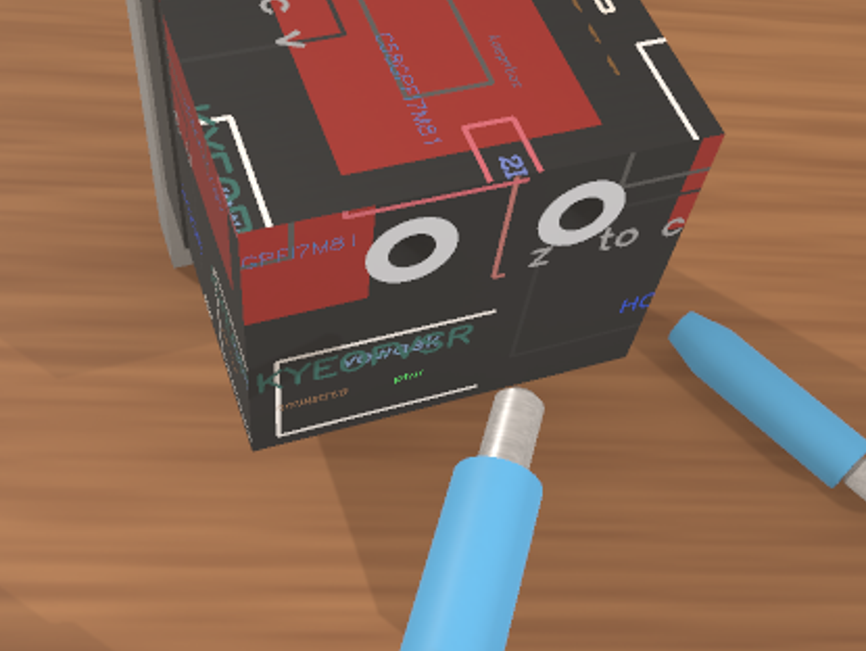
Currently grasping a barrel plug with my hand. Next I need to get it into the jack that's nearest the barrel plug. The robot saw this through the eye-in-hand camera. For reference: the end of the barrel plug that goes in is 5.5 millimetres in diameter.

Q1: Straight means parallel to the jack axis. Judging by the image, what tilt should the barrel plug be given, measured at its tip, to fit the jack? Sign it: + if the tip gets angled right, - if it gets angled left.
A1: -32°
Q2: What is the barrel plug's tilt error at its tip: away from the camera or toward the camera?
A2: The tip is off by 15° away from the camera.
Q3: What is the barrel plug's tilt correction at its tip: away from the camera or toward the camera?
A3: The tip needs 15° toward the camera.
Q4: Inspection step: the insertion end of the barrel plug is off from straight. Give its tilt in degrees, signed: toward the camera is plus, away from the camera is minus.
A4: -15°
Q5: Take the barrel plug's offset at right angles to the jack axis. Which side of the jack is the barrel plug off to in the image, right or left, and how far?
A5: Right, 4.4 mm
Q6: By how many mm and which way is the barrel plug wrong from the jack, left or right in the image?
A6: 4.4 mm right
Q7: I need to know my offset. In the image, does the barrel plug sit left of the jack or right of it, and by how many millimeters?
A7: Right of it, 4.4 mm
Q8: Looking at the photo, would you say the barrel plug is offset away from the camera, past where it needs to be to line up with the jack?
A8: Yes
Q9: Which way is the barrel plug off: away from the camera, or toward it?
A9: away
